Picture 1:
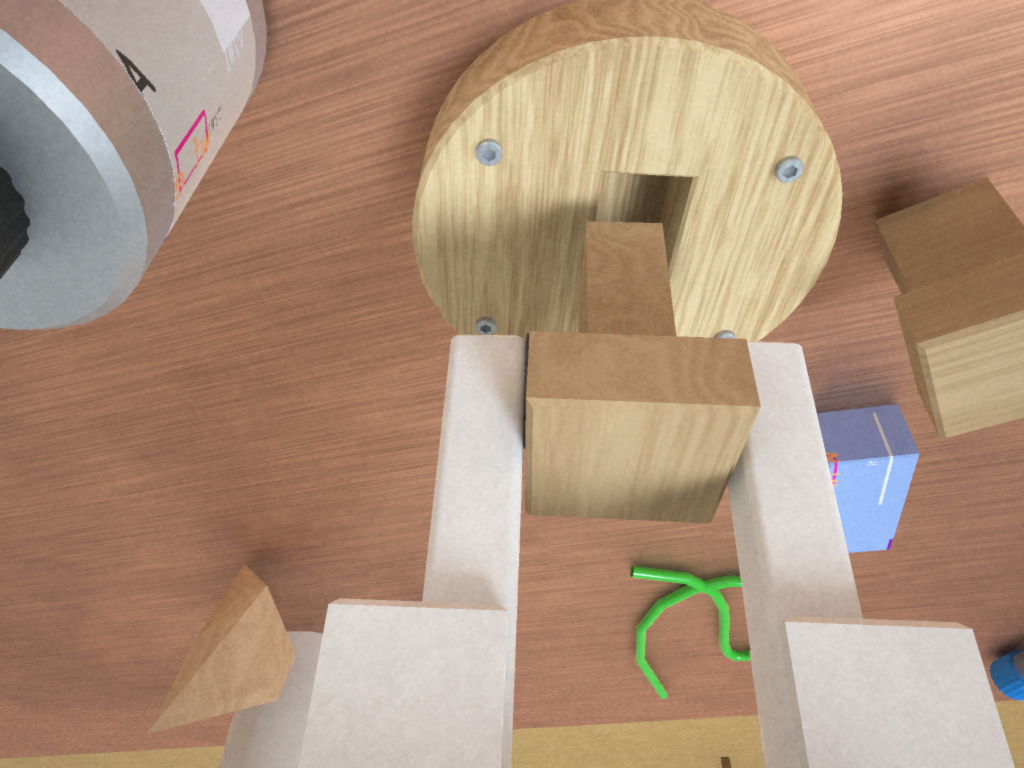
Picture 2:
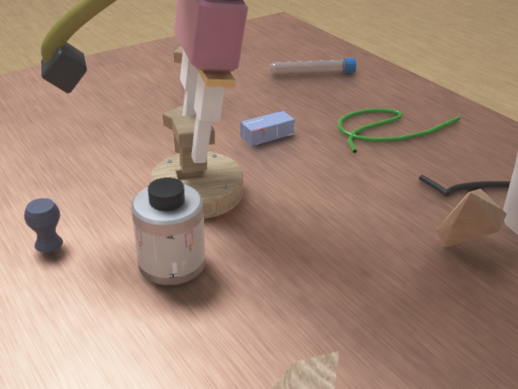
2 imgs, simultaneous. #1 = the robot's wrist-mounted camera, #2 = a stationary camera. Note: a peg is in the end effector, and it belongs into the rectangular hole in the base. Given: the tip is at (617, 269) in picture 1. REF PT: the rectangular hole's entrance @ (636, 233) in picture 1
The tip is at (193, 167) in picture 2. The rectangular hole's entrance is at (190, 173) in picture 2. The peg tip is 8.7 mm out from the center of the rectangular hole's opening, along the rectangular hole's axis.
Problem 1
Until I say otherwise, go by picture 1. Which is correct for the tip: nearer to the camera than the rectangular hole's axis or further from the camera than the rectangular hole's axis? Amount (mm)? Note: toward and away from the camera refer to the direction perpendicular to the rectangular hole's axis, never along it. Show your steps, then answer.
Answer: Picture 1: tip at (617, 269), rectangular hole at (636, 233)
Picture 2: tip at (193, 167), rectangular hole at (190, 173)
Let g be the gap along the axis, d the offset away from picture 1's camera, and s the offset to the right in picture 1
s ≈ -4.3 mm
In picture 1 it looks 5.9 mm out along the axis: 0.6 g + 0.8 d + 0.02 s = 5.9
In picture 2 it looks 2.6 mm across the axis (right is positive): 0.92 d - 0.38 s = 2.6
Solving: g = 8.6 mm, d = 1.1 mm
Answer: further, 1.1 mm
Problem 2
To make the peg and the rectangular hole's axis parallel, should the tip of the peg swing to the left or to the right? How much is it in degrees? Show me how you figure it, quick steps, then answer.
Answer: Tip at (617, 269)
30 mm back along its center line: (624, 394)
If it were straight, that would be at (629, 390)
The difference has a component of 5.7 px to the left
At about 6.36 px/mm, that's 5.7 / 6.36 = 0.9 mm
Its tail end leans asin(0.9 / 30) = 2° that way, so its tip points to the right
Answer: left, 2 degrees
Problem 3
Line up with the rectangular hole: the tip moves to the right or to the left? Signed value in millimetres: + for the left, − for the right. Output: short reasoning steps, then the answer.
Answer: Tip at (617, 269), rectangular hole at (636, 233)
Gap along the axis ≈ 8.7 mm
Pushed straight in, it lands at (614, 241)
Its miss has a component of 22.5 px to the left
Scale that way ≈ 5.24 px/mm
Offset = 22.5 / 5.24 = 4.3 mm
Answer: -4.3
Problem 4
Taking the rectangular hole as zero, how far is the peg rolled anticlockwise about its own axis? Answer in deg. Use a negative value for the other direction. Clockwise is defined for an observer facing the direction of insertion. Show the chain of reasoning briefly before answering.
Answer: Across its tip, its midline runs from (582, 268) to (653, 270)
Matched to the rectangular hole, that would run from (582, 267) to (653, 272)
So it's rolled about 3° anticlockwise
Answer: +3
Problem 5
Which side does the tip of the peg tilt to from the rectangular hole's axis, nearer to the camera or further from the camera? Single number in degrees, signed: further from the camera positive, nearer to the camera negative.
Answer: -2
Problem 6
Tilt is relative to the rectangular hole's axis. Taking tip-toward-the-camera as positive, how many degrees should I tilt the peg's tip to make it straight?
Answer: -2 degrees
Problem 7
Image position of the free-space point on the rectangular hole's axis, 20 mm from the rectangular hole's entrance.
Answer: (645, 303)
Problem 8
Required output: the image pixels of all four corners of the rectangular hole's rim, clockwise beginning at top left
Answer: (603, 174), (693, 179), (665, 285), (586, 281)
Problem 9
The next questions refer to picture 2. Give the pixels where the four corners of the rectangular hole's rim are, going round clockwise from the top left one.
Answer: (175, 170), (202, 167), (206, 176), (178, 180)
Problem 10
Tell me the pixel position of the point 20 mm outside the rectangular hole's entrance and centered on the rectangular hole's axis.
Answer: (189, 154)
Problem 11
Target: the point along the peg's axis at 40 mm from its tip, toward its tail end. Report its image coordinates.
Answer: (193, 127)
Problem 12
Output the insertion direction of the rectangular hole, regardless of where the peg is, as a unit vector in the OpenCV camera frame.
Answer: [-0.02, 0.82, 0.57]
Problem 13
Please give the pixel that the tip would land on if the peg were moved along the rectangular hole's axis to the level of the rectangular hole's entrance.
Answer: (193, 175)
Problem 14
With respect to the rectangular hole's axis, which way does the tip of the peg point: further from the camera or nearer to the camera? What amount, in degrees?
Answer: further, 1 degree
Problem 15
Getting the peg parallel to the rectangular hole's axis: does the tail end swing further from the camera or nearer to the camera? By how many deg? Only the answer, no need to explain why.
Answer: further, 1 degree
